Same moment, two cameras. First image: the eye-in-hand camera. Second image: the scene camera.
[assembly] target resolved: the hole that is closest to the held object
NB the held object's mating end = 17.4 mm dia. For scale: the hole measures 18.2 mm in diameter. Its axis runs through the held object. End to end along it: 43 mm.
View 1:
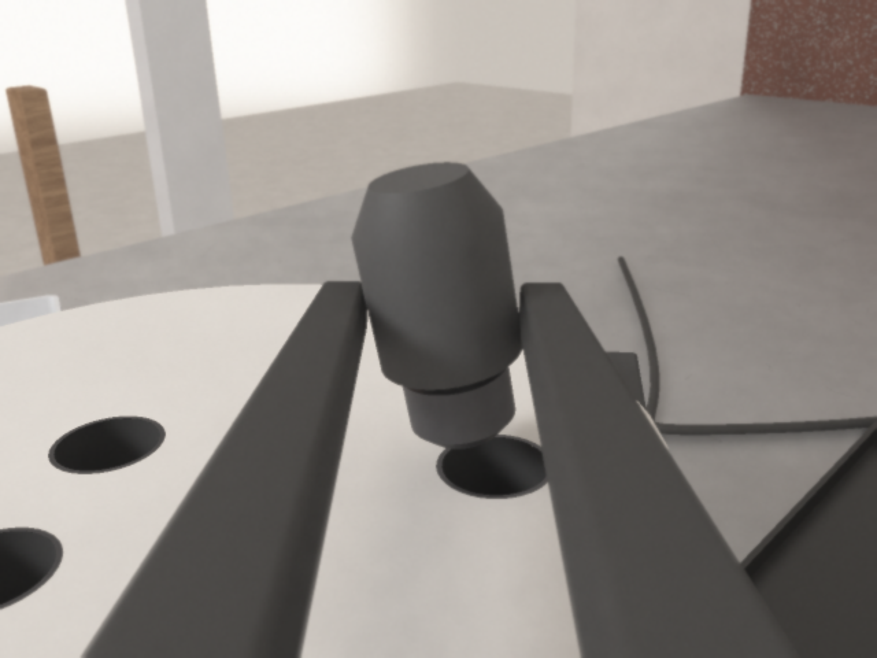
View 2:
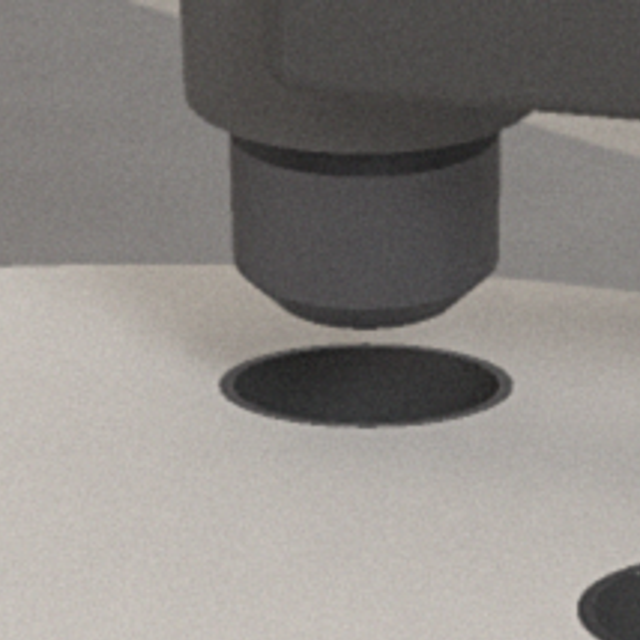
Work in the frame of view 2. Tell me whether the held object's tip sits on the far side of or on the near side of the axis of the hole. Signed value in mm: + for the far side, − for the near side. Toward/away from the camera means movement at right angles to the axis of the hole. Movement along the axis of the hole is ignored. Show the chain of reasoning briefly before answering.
View 2: tip at (367, 291), hole at (366, 384)
View 1: tip at (465, 428), hole at (495, 464)
Let g be the gap along the axis, d the offset away from view 2's camera, and s the offset to the right in view 2
s ≈ 0.1 mm
In view 2 it looks 6.0 mm out along the axis: 0.96 g + 0.28 d = 6.0
In view 1 it looks -4.9 mm across the axis (right is positive): 0.97 d + 0.25 s = -4.9
Solving: g = 7.7 mm, d = -5.1 mm
Answer: -5.1
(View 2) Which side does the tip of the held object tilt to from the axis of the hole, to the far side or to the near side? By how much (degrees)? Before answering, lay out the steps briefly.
Tip at (367, 291)
10 mm back along its center line: (365, 147)
If it were straight, that would be at (366, 141)
The difference has a component of 5.0 px to the near side
At about 3.38 px/mm, that's 5.0 / 3.38 = 1.5 mm
Its top leans asin(1.5 / 10) = 9° that way, so its tip points to the far side
Answer: 9° to the far side
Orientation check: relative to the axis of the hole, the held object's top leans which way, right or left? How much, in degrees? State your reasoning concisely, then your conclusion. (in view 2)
Tip at (367, 291)
10 mm back along its center line: (365, 147)
If it were straight, that would be at (366, 141)
The difference has a component of 1.3 px left
At about 15.57 px/mm, that's 1.3 / 15.57 = 0.1 mm
Its top leans asin(0.1 / 10) = 1° that way, so its tip points right
Answer: 1° left
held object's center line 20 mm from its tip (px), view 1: (444, 319)
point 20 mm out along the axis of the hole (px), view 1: (495, 358)
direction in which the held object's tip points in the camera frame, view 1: [0.17, 0.90, 0.41]
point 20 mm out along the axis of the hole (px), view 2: (365, 91)
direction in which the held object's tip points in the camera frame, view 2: [-0.01, 0.85, 0.53]
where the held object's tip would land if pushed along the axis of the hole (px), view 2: (367, 405)
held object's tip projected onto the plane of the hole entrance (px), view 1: (466, 468)
